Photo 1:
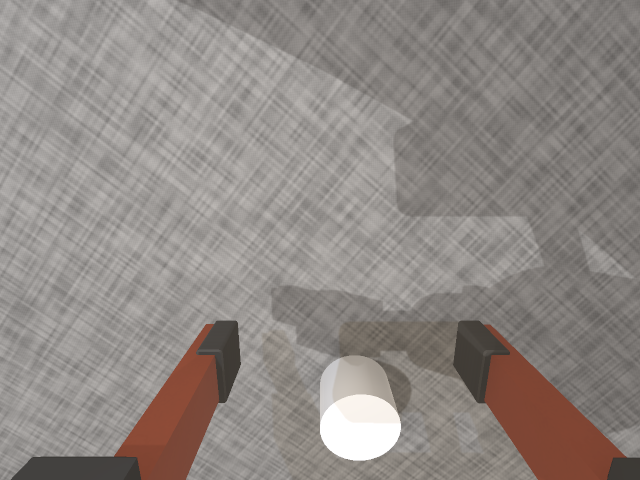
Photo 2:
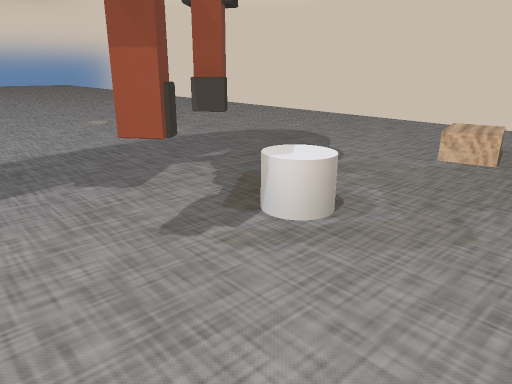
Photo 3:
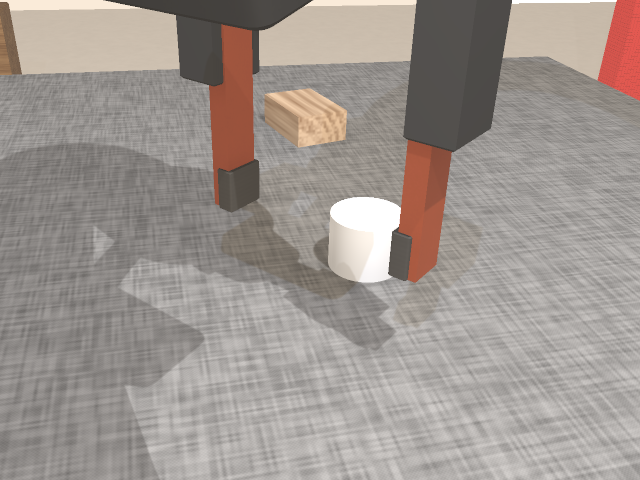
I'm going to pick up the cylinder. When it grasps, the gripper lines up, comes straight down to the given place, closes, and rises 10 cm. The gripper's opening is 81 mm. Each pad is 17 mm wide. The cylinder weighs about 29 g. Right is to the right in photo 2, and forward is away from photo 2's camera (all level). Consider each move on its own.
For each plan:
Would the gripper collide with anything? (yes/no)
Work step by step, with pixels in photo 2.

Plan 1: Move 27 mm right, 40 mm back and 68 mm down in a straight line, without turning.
Path of the gripper's tip: (186, 120) to (239, 291)
Height above the table: 44 mm to -25 mm
After 54 mm, a finger hits the table at (159, 279).
Answer: yes

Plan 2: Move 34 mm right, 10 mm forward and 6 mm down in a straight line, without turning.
Path of the gripper's tip: (186, 120) to (256, 130)
Height above the table: 44 mm to 38 mm
Nothing is in the way.
Answer: no

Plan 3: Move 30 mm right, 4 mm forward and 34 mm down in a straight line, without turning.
Path of the gripper's tip: (186, 120) to (249, 186)
Height above the table: 44 mm to 10 mm
Nothing is in the way.
Answer: no
